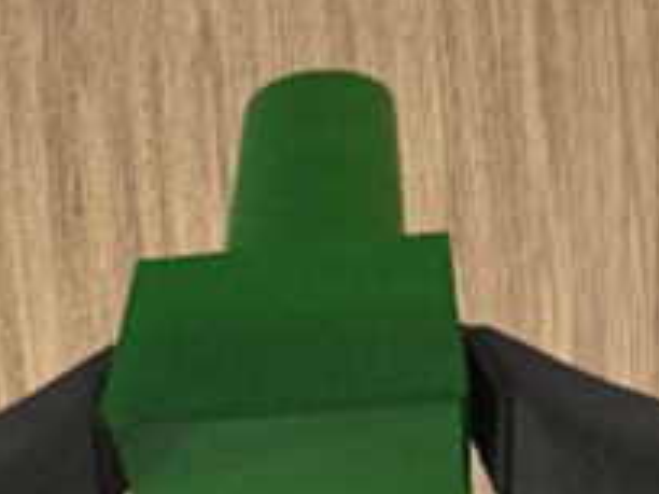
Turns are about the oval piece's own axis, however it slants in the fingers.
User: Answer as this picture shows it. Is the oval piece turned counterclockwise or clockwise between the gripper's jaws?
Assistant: Counterclockwise
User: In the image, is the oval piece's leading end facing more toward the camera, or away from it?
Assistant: Away
